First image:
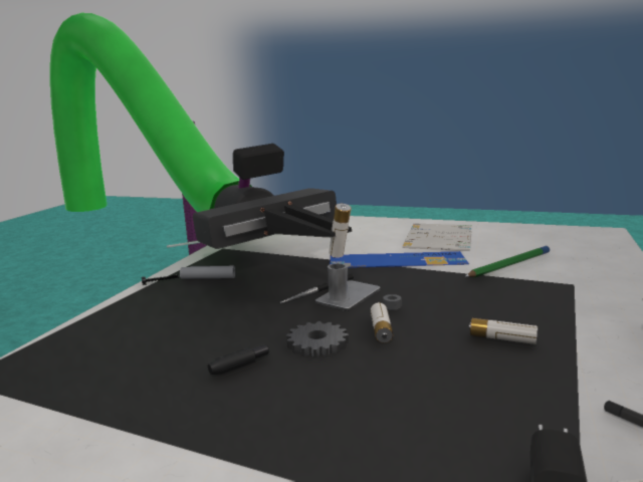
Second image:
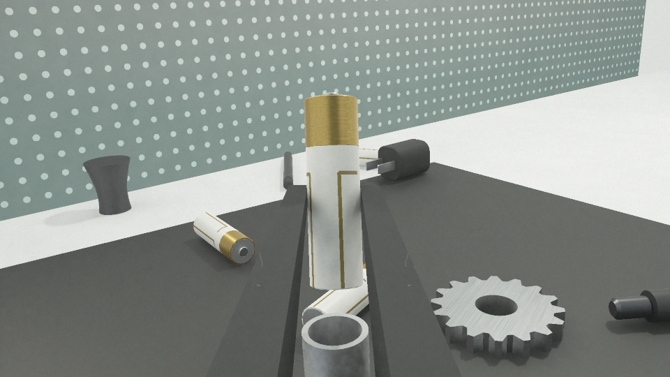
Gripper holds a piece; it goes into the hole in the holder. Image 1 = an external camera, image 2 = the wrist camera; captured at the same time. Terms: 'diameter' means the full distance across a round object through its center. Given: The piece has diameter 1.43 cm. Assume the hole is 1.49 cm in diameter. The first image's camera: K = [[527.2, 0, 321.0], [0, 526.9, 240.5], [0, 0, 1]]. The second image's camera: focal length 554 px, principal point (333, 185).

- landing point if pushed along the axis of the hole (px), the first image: (336, 266)
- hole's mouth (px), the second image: (335, 330)
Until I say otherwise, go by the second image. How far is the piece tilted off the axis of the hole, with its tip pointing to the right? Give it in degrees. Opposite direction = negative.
-1
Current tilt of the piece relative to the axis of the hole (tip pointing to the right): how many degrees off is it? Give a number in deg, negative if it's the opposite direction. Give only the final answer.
-1
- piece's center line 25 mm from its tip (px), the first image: (339, 230)
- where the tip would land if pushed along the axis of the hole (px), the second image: (339, 328)
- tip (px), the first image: (336, 253)
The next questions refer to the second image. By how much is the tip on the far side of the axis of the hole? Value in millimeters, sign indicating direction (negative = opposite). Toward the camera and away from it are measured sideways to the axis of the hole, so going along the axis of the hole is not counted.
0.6
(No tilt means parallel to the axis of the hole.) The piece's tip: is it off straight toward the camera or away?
Toward, by 18°.
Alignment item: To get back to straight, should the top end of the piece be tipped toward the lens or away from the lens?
The top end should be tipped 18° toward the lens.
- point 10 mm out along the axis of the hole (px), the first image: (336, 256)
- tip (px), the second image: (336, 285)
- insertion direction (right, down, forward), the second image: [0.05, 0.95, 0.29]
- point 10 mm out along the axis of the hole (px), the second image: (333, 297)
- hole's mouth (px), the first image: (337, 266)
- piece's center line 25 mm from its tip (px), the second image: (333, 192)
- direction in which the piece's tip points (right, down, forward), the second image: [0.03, 1.00, -0.01]
